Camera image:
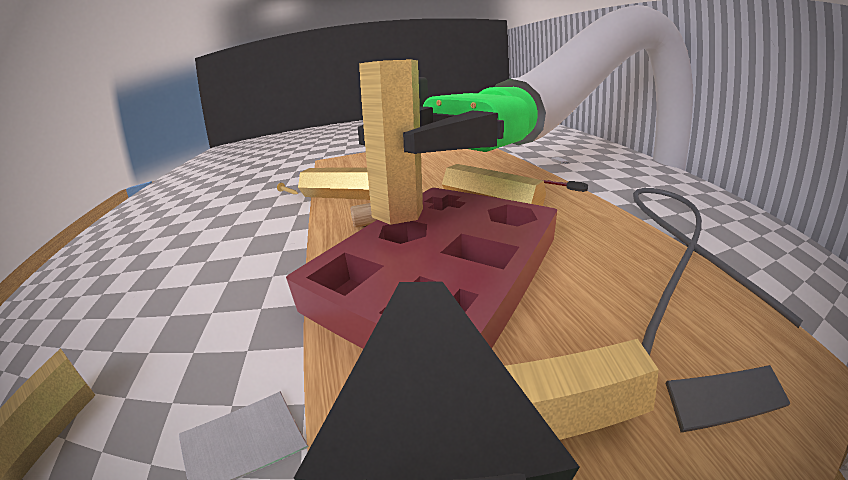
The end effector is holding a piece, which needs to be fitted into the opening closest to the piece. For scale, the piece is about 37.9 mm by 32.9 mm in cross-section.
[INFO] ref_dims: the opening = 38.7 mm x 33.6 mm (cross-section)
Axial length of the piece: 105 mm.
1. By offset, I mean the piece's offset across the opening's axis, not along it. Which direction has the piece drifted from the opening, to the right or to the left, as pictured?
It has drifted to the left.

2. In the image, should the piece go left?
No

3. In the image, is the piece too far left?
Yes

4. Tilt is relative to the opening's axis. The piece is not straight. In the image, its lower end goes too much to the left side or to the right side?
left

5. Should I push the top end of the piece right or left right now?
Left

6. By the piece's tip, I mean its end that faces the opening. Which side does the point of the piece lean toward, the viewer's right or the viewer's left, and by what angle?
The viewer's left, 1.9°

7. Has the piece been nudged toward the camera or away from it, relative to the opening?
Away from it

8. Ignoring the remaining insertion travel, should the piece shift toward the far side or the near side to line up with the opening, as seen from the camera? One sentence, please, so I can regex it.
It should shift toward the near side.

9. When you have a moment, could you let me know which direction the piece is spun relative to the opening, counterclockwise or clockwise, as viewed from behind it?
Clockwise

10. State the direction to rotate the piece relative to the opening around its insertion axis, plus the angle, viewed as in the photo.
counterclockwise, 8.2°

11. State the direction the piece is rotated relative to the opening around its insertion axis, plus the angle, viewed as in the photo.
clockwise, 8.2°
